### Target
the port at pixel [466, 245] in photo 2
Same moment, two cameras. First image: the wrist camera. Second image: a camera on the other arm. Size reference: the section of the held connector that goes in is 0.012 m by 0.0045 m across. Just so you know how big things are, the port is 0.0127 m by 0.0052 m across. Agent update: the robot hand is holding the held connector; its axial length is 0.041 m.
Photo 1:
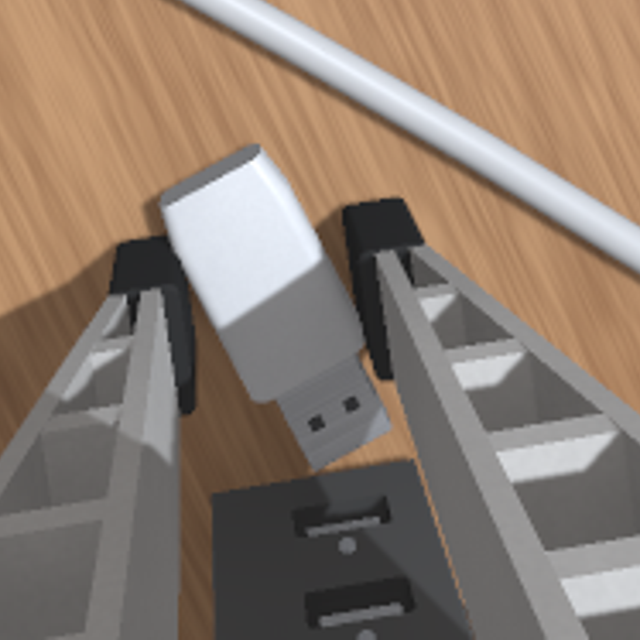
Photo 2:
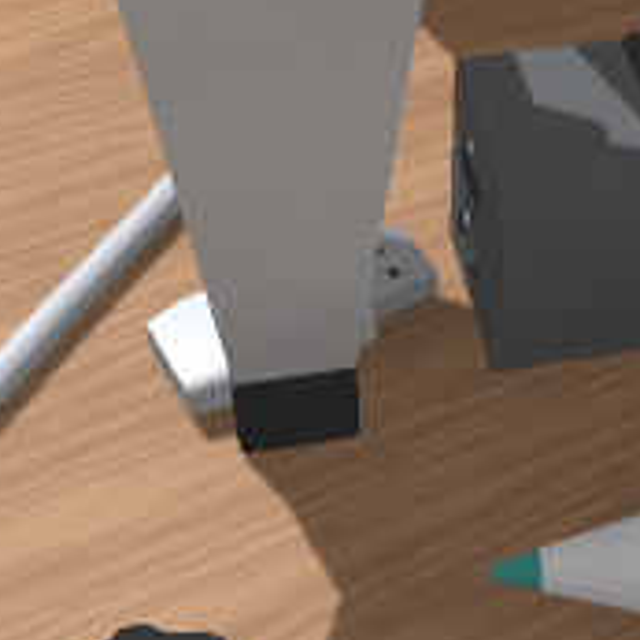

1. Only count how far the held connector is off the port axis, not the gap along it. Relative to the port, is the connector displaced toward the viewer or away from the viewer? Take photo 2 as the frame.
Away from the viewer

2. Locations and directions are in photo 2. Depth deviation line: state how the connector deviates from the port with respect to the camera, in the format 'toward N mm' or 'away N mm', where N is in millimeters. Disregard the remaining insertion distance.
away 5 mm

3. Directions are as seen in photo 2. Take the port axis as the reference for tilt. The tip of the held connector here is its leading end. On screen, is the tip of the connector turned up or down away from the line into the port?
up

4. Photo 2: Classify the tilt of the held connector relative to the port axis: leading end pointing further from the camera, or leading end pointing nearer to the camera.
Further

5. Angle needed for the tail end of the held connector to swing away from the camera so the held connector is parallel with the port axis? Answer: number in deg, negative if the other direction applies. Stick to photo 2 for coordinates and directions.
12

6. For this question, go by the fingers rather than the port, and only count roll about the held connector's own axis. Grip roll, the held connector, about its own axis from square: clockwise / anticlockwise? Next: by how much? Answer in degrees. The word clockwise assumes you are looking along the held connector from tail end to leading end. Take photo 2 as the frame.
0°

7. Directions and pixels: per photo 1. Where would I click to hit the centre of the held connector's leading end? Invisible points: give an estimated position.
x=351, y=441

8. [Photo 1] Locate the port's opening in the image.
x=341, y=515

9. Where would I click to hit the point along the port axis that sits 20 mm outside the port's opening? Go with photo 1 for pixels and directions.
x=319, y=366

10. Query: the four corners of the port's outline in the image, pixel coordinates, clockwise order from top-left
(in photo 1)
x=292, y=509, x=385, y=493, x=393, y=521, x=295, y=538

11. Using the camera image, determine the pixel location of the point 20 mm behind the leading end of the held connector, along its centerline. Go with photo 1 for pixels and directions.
x=282, y=310

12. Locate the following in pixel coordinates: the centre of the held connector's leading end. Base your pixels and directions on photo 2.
x=418, y=257

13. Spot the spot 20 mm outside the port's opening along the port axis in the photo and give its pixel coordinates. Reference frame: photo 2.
x=332, y=263

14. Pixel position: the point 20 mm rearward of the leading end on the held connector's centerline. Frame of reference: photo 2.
x=299, y=310

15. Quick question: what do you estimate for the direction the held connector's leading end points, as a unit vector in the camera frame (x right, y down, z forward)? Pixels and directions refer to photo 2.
[0.86, -0.38, 0.34]

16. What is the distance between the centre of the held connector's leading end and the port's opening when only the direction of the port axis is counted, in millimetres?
7

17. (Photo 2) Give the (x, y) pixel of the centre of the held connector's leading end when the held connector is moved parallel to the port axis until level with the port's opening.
x=461, y=251

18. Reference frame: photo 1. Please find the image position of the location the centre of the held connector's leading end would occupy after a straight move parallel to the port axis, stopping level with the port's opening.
x=358, y=489
